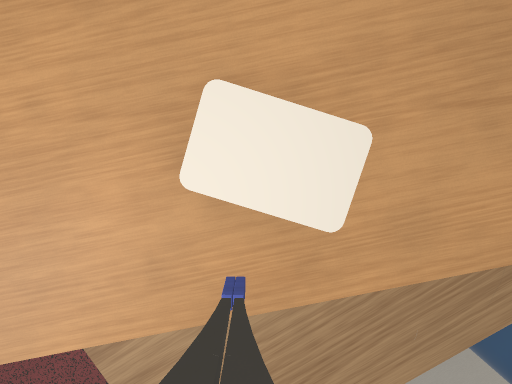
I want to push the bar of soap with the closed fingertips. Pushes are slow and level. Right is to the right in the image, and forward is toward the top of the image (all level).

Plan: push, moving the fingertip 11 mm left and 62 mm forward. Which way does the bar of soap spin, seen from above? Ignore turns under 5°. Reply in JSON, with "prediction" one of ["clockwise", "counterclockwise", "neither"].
{"prediction": "clockwise"}

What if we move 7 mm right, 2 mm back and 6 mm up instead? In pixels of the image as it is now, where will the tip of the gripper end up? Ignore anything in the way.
(248, 292)

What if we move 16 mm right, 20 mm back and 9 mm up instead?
(266, 326)

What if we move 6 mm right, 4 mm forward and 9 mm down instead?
(246, 269)
